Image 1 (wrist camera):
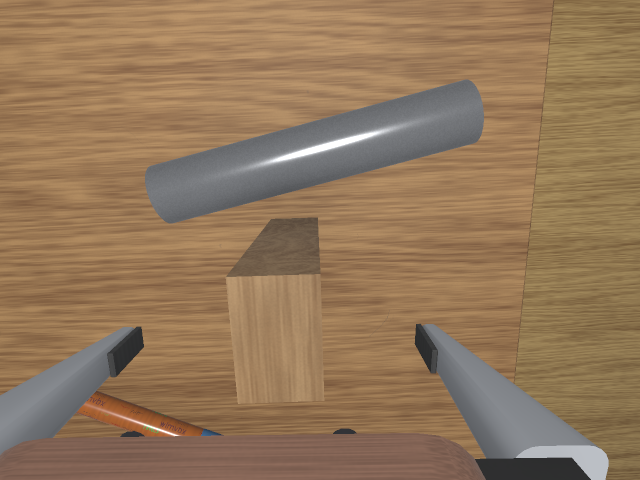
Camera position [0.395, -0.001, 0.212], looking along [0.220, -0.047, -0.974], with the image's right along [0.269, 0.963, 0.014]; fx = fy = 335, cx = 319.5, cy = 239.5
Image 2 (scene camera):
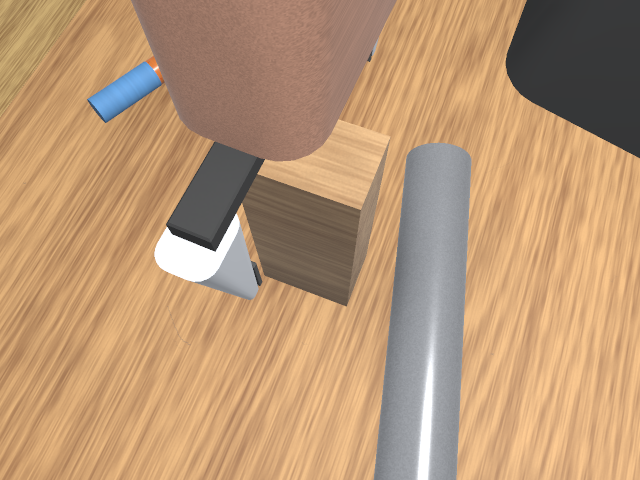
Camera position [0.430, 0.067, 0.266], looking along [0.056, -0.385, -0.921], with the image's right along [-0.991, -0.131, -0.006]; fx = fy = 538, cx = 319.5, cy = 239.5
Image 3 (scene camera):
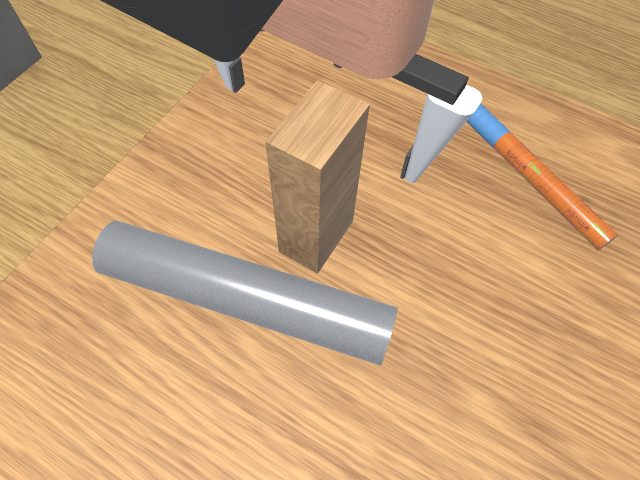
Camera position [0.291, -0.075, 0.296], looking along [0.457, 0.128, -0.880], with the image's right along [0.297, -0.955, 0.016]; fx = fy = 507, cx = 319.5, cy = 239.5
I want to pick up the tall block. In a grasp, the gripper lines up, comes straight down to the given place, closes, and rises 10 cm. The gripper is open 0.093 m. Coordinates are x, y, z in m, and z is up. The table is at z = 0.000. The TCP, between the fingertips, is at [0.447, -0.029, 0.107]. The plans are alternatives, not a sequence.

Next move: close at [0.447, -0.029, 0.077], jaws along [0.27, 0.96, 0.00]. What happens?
It's held firmly, and lifts cleanly.

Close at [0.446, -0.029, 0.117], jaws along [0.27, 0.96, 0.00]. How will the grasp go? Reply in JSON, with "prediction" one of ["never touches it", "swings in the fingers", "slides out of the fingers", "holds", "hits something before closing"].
{"prediction": "never touches it"}

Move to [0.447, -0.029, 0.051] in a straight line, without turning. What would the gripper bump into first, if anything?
The tall block

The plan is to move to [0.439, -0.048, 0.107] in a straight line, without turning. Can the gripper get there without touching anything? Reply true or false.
true

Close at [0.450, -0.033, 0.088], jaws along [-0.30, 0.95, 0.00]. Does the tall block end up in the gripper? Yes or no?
Yes

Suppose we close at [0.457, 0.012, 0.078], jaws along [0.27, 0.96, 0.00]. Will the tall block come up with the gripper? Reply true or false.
false

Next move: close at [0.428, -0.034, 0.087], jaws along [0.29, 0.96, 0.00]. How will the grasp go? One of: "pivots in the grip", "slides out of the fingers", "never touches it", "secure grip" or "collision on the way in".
secure grip

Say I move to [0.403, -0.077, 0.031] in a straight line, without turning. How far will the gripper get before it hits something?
About 0.057 m

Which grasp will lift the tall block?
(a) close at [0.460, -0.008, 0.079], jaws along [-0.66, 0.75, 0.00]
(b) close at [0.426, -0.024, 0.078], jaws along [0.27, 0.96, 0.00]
(b)

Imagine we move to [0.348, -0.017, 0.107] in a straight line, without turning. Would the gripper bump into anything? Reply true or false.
false

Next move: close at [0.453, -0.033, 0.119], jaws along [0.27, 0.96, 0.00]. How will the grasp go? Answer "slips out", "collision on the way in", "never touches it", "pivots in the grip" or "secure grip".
never touches it

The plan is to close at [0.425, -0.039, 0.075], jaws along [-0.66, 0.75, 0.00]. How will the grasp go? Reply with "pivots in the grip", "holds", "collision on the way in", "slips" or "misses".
slips

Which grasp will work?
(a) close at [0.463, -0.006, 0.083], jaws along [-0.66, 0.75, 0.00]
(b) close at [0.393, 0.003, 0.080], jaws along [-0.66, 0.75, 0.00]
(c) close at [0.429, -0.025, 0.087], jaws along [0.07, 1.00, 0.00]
(c)

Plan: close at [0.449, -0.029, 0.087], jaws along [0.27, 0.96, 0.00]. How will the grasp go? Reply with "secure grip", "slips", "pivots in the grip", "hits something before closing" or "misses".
secure grip
